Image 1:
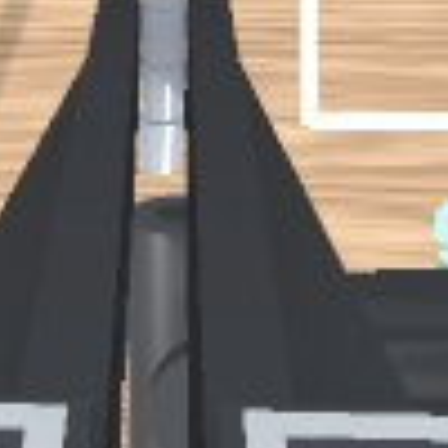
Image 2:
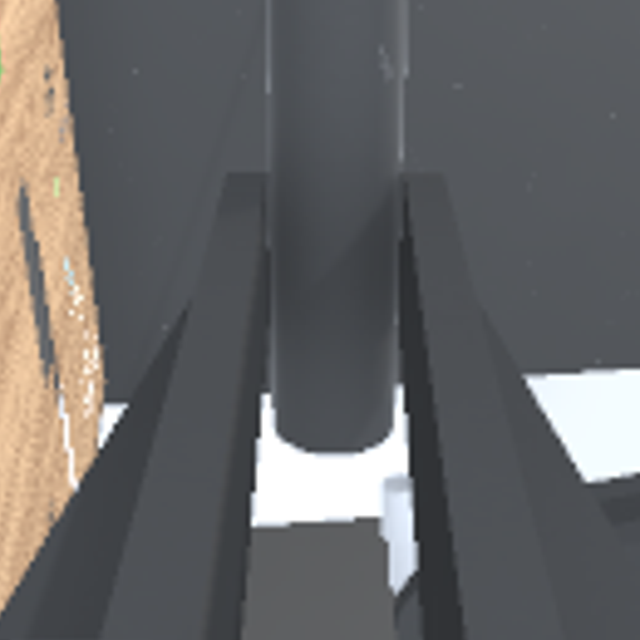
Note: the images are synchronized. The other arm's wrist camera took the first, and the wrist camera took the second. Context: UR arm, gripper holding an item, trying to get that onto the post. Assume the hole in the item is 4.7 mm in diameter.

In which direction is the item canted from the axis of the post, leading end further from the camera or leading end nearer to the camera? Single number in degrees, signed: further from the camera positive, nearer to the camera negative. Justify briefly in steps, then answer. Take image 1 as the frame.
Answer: Leading end at (177, 212)
10 mm back along its center line: (177, 309)
If it were straight, that would be at (174, 301)
The difference has a component of 8.2 px nearer to the camera
At about 5.66 px/mm, that's 8.2 / 5.66 = 1.4 mm
Its rear end leans asin(1.4 / 10) = 8° that way, so its leading end points further from the camera
Answer: 8
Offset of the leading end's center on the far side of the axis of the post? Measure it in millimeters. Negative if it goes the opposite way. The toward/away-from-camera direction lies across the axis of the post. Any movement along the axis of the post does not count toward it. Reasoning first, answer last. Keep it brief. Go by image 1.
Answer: Image 1: leading end at (177, 212), post at (160, 165)
Image 2: leading end at (333, 425), post at (399, 483)
Let g be the gap along the axis, d the offset away from image 1's camera, and s the offset to the right in image 1
s ≈ 1.6 mm
In image 1 it looks 4.4 mm out along the axis: 0.89 g - 0.45 d = 4.4
In image 2 it looks -4.8 mm across the axis (right is positive): -1.0 d - 0.04 s = -4.8
Solving: g = 7.3 mm, d = 4.7 mm
Answer: 4.7
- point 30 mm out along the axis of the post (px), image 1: (154, 437)
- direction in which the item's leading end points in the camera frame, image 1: [-0.01, -0.97, -0.23]
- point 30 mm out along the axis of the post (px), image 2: (353, 154)
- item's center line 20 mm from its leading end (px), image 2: (334, 202)
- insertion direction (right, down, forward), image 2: [0.15, 0.90, 0.40]
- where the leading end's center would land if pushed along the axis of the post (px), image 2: (345, 499)
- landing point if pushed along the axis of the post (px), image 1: (179, 143)
